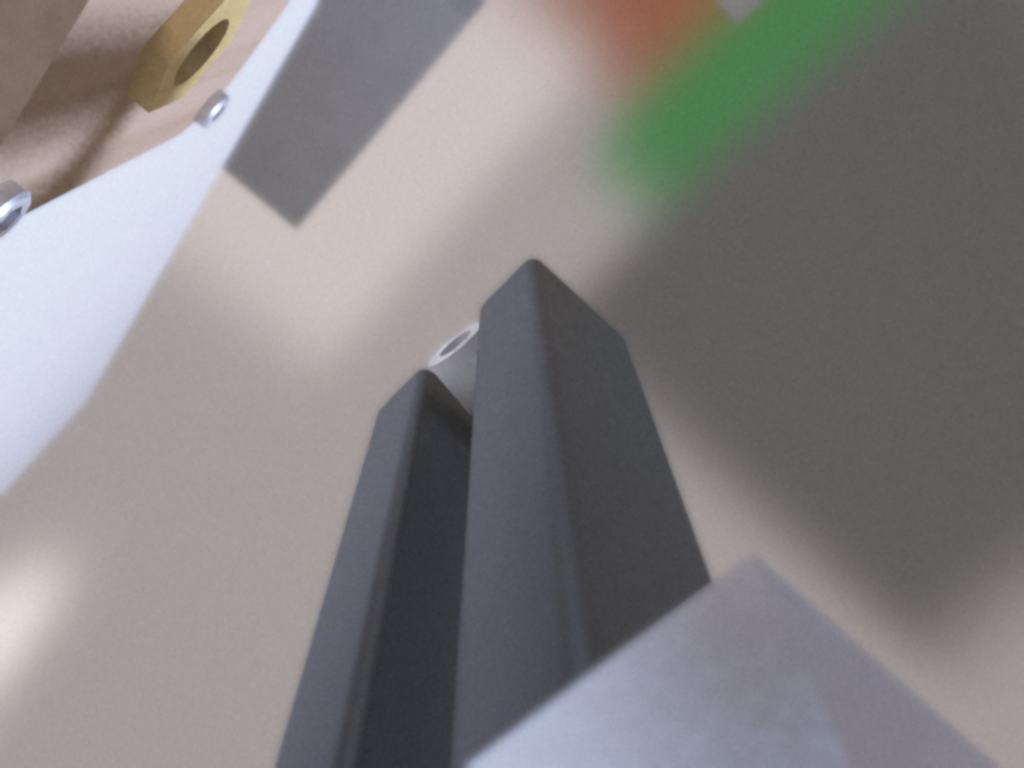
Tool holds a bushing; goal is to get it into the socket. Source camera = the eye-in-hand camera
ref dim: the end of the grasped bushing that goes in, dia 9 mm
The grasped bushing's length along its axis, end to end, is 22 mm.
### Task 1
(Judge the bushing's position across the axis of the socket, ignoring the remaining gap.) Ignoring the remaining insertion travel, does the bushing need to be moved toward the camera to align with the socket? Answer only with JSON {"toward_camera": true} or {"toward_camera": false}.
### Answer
{"toward_camera": false}
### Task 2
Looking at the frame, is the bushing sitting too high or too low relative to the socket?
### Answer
Too low
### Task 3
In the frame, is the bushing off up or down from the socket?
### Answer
down
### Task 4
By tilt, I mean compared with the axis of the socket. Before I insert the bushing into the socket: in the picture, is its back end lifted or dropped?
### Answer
Dropped
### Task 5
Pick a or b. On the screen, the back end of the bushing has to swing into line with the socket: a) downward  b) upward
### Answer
b
